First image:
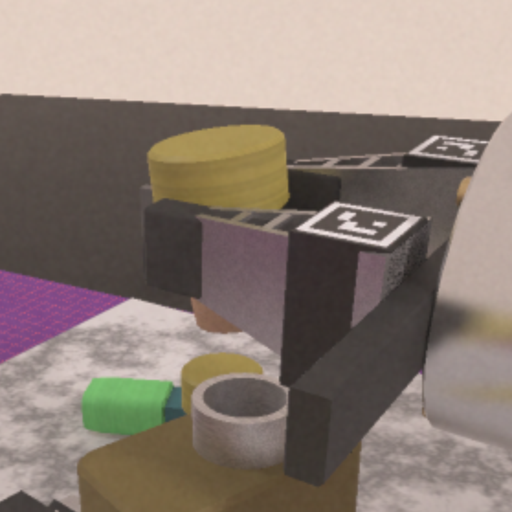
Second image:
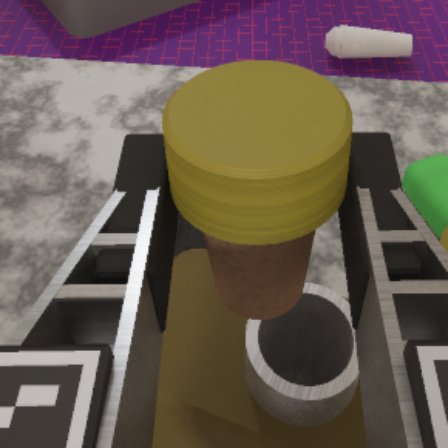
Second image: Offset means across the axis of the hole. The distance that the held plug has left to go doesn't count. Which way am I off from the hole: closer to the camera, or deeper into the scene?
Closer to the camera.
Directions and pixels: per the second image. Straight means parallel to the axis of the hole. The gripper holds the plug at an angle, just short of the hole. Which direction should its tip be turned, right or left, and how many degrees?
Left, 3 degrees
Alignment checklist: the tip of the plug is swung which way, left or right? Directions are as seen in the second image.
right
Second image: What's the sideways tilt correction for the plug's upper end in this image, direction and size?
Right, 3°
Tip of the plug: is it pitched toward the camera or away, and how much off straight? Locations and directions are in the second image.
Toward, 5°
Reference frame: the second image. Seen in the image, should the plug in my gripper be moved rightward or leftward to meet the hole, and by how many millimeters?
Rightward, 10.5 mm
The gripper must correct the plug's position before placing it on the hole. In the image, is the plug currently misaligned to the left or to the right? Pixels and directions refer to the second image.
To the left
